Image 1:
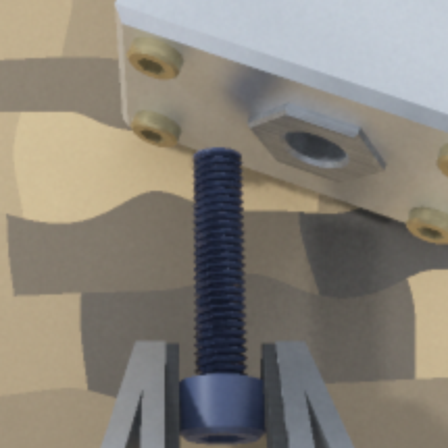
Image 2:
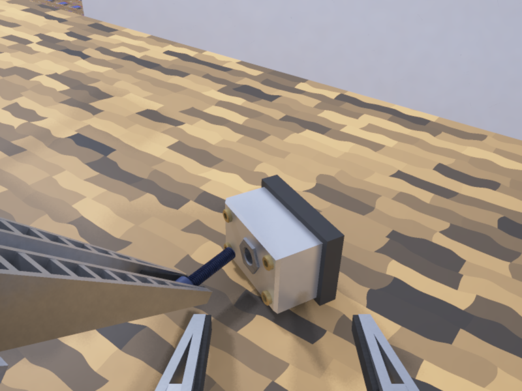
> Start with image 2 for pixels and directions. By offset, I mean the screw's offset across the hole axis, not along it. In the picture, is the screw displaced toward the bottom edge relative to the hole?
No

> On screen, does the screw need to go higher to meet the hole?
No

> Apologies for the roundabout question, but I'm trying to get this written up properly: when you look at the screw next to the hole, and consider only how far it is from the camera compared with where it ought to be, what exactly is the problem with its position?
It's too far from the camera

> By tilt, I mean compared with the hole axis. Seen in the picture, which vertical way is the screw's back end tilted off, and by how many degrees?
Down, 15°

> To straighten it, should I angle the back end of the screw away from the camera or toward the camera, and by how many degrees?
Away from the camera, 14 degrees

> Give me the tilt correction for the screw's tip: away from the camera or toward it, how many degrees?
Toward the camera, 14°
